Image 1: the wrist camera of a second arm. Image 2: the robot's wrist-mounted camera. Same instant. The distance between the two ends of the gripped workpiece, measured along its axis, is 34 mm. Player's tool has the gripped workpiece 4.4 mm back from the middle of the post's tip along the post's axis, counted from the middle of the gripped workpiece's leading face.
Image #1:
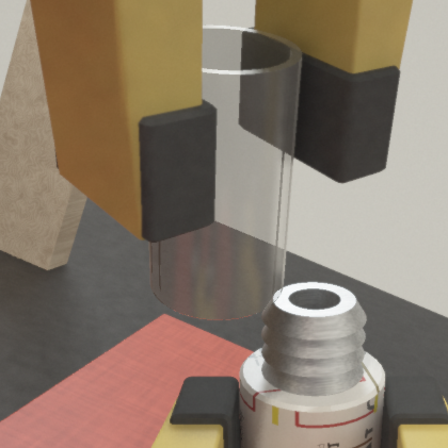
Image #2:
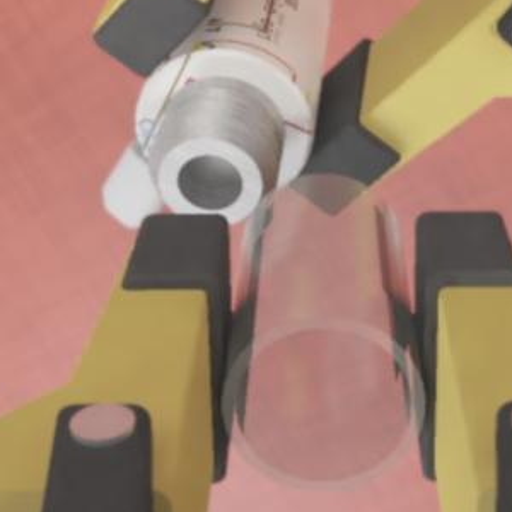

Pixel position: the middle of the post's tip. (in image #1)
(314, 298)

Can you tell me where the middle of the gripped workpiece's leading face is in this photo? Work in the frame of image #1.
(217, 282)

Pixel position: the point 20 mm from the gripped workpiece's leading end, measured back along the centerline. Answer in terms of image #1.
(220, 154)

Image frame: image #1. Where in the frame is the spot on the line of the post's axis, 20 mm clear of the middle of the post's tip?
(318, 170)

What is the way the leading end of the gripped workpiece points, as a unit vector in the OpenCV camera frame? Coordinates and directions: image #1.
[-0.09, 0.83, 0.55]

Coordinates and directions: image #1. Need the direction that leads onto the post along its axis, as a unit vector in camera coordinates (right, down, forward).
[-0.03, 0.92, 0.39]

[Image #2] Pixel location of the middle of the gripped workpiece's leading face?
(322, 246)

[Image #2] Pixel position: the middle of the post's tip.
(209, 183)

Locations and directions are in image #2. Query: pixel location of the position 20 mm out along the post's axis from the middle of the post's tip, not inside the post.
(182, 285)

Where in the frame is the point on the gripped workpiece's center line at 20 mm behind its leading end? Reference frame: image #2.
(323, 331)

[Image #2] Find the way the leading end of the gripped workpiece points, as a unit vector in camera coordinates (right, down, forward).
[-0.01, -0.32, 0.95]

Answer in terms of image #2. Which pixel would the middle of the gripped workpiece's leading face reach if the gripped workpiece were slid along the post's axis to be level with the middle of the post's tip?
(324, 225)

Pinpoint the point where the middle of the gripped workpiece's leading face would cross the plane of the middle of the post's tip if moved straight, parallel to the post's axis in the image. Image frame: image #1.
(218, 310)

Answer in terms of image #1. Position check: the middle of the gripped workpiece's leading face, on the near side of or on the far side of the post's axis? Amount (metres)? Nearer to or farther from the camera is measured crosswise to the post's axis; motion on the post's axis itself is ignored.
0.004 m to the near side

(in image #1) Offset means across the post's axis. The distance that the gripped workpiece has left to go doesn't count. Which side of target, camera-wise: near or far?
Near.

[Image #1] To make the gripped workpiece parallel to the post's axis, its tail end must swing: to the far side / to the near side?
Far side

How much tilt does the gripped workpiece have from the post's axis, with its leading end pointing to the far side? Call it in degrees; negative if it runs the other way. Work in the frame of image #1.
10

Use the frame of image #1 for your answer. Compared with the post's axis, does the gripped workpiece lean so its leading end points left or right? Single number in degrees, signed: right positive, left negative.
-3

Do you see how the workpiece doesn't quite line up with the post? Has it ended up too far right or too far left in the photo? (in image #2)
It's ended up too far right.

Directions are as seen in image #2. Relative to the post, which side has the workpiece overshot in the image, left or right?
Right

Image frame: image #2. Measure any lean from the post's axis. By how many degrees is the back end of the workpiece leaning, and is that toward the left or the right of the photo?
2°, toward the right.
